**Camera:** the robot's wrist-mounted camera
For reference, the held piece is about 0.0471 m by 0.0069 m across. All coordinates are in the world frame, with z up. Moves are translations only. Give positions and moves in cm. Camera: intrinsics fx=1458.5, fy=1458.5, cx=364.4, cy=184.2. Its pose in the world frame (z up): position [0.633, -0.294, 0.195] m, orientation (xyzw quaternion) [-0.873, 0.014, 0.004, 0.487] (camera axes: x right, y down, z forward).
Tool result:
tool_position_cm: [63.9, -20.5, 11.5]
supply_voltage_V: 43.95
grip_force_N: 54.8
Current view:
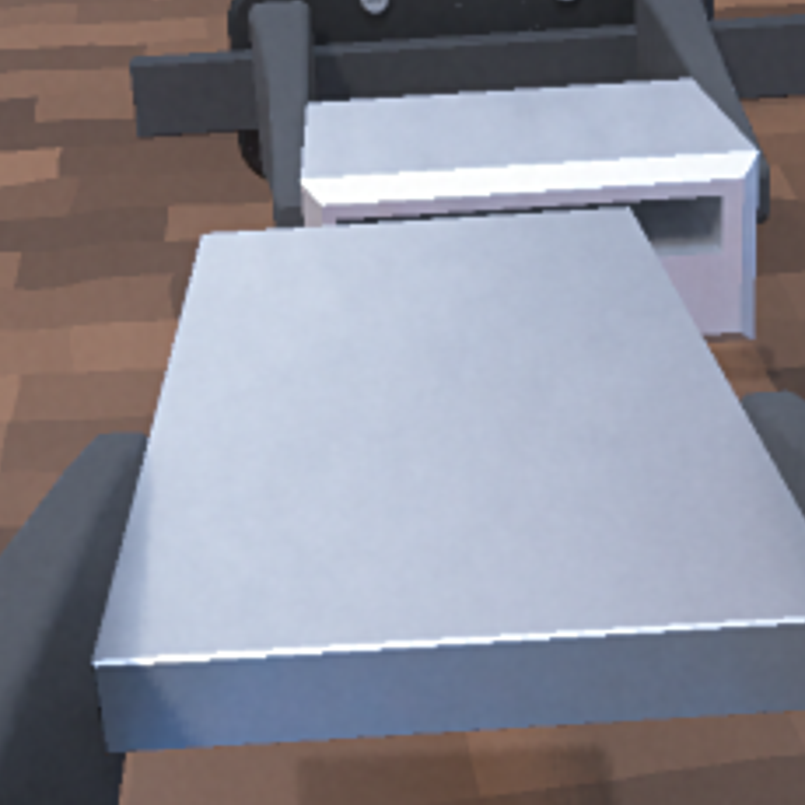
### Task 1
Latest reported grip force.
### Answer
54.8 N
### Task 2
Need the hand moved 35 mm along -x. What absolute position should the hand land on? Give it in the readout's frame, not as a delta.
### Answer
[60.4, -20.5, 11.5]
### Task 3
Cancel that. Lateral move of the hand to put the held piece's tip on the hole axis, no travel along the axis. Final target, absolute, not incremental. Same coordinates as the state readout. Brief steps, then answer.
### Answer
Now at [63.9, -20.5, 11.5]
Move by [1.5, -0.1, -0.6]
x: 63.9 + 1.5 = 65.4
y: -20.5 - 0.1 = -20.6
z: 11.5 - 0.6 = 10.9
So: [65.4, -20.6, 10.9]
